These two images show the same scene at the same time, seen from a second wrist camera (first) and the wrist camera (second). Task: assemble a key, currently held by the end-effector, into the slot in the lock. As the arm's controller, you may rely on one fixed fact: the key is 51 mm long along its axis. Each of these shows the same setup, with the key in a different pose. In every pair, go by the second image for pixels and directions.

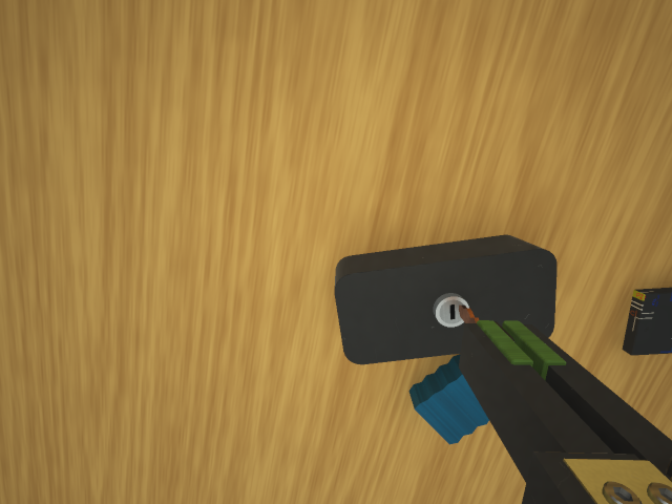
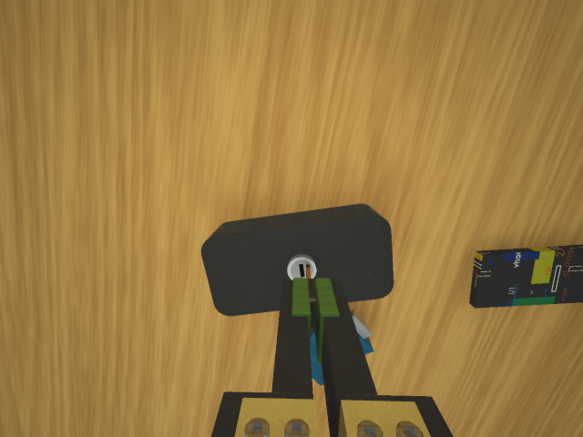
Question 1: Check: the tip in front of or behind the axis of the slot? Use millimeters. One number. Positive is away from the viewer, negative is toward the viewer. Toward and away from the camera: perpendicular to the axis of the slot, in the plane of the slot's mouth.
-3.5
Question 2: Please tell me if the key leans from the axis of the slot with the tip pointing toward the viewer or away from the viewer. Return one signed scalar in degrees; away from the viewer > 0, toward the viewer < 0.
0.0
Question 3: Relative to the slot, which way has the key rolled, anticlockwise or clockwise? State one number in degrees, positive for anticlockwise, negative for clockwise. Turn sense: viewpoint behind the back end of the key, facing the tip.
-7.6
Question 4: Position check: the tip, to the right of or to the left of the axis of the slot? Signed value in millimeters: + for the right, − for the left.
3.8
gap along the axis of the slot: 1.5 mm

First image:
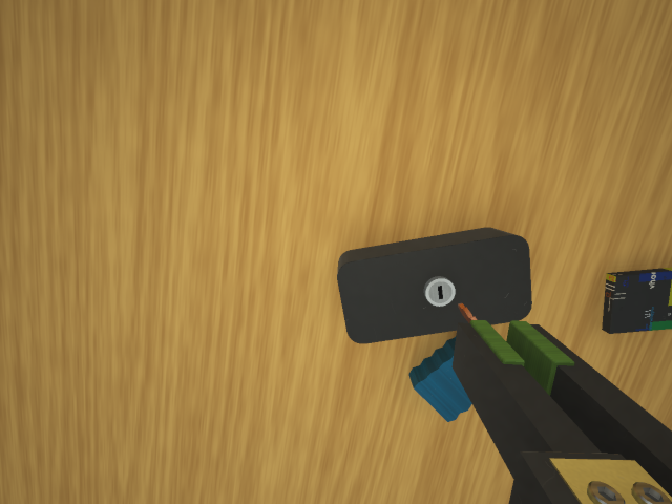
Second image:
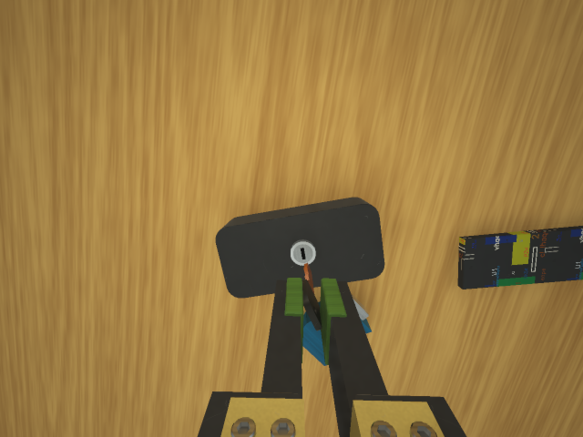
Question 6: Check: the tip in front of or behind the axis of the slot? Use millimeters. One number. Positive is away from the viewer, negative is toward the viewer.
-2.6
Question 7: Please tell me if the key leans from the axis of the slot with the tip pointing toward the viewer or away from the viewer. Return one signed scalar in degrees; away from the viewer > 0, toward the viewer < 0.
-4.4
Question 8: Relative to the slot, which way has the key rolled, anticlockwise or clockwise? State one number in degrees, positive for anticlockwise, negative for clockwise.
14.0
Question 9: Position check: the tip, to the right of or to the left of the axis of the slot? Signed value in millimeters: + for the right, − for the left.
2.1
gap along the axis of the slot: 27.9 mm

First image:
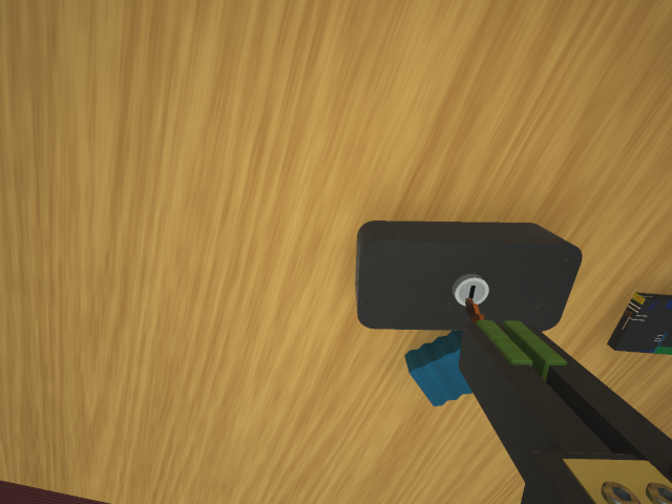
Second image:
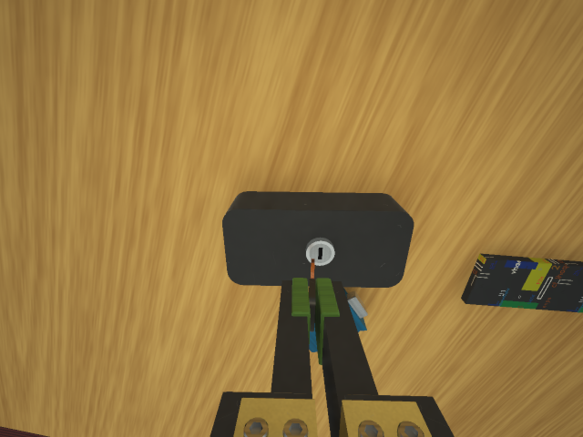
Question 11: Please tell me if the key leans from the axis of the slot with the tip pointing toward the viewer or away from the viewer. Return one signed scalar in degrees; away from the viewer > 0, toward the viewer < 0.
2.8
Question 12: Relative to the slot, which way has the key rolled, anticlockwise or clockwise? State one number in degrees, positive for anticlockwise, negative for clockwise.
0.0
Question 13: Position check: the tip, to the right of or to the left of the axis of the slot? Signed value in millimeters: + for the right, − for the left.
-5.2
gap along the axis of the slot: 7.8 mm

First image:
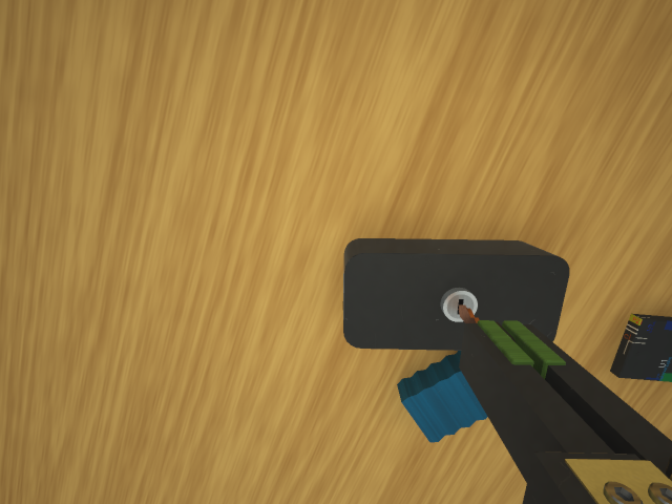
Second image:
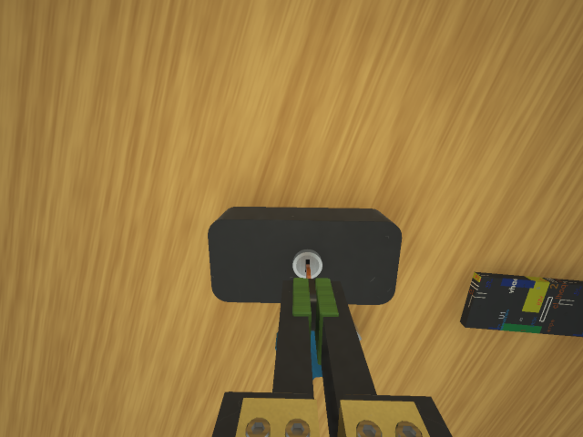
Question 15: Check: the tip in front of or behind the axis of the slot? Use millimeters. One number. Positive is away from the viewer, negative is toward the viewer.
0.0
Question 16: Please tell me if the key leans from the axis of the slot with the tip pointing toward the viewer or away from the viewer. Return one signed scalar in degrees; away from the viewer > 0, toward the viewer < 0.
0.0
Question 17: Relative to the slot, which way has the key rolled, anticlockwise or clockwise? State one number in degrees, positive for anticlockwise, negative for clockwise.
0.0
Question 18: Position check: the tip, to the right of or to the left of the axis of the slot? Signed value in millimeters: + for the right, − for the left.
0.0
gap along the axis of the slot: 0.4 mm
